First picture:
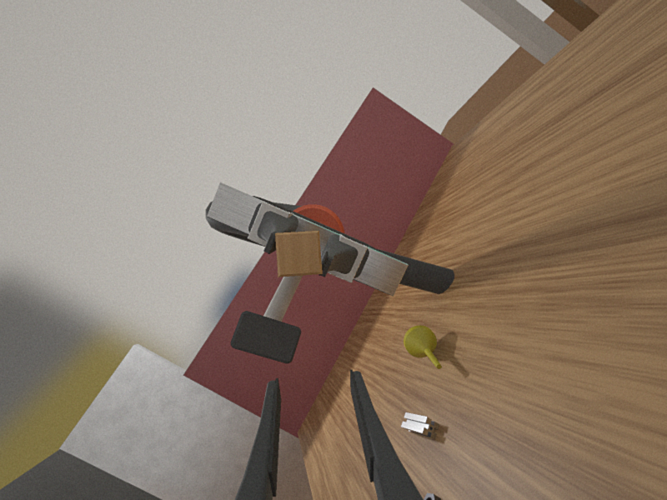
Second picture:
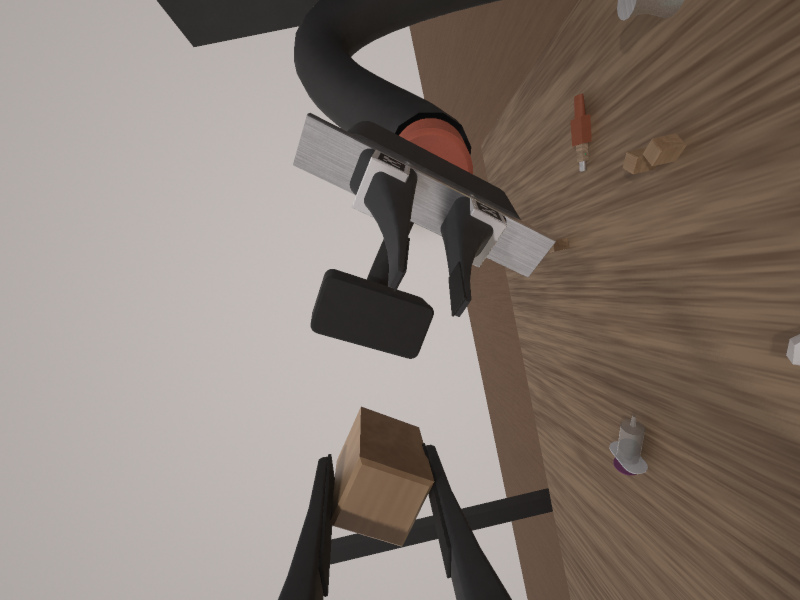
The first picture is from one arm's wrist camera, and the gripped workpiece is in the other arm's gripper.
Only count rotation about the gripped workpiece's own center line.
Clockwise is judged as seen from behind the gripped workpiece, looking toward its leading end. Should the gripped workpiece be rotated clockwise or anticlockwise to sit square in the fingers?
Anticlockwise

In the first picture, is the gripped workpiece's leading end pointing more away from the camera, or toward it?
Toward
